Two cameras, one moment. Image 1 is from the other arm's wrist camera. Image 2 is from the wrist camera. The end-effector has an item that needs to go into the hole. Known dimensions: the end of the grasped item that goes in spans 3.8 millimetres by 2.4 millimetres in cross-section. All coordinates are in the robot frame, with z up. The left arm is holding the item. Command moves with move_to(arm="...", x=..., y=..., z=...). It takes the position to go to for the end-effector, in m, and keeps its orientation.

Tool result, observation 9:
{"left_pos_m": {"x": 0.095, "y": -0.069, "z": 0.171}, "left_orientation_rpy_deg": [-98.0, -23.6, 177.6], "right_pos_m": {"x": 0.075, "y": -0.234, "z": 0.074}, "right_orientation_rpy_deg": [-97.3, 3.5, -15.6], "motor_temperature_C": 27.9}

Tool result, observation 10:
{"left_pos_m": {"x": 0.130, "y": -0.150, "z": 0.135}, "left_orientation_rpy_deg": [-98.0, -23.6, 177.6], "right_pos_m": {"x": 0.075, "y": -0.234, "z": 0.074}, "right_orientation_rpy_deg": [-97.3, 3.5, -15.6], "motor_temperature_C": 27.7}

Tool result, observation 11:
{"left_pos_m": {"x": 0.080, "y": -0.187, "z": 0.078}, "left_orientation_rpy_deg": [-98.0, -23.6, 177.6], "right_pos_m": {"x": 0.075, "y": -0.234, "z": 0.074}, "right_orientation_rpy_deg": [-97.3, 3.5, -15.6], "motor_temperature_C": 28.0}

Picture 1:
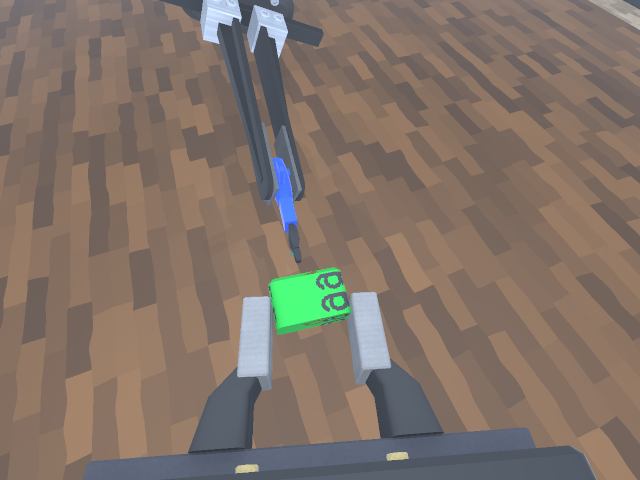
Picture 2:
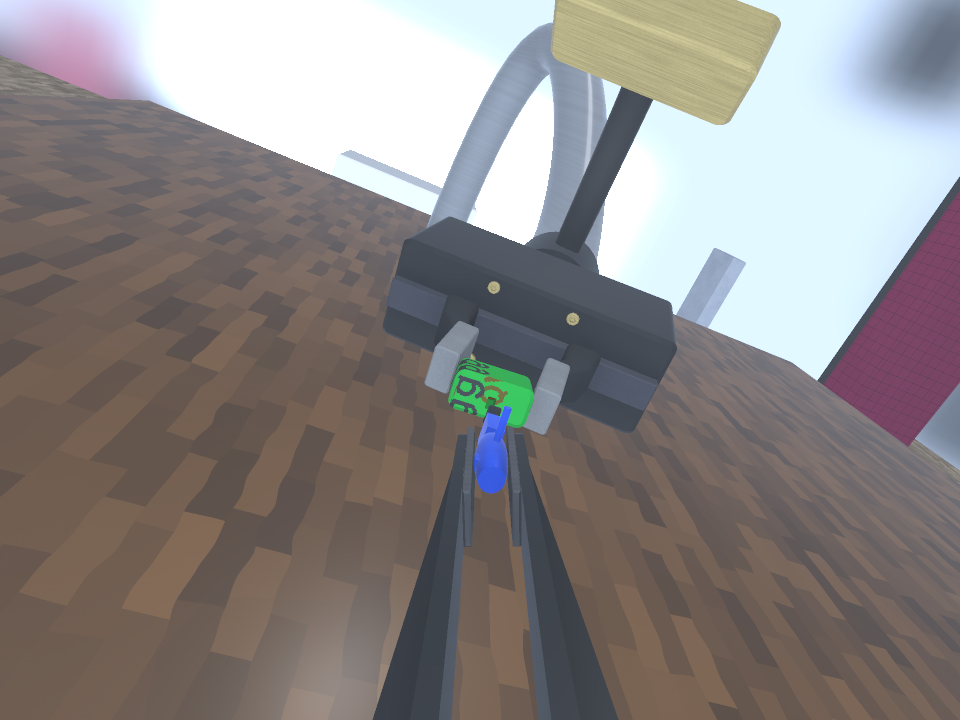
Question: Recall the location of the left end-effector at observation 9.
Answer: {"x": 0.095, "y": -0.069, "z": 0.171}
